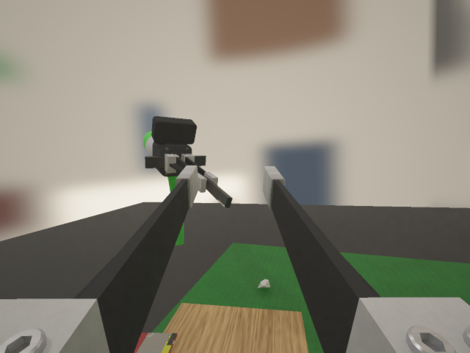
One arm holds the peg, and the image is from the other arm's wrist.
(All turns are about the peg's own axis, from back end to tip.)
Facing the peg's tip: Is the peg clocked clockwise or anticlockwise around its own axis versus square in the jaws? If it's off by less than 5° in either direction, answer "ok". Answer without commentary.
clockwise

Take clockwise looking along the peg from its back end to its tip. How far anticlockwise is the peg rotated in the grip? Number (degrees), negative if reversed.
+15

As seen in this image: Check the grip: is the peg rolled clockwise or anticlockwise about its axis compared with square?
clockwise
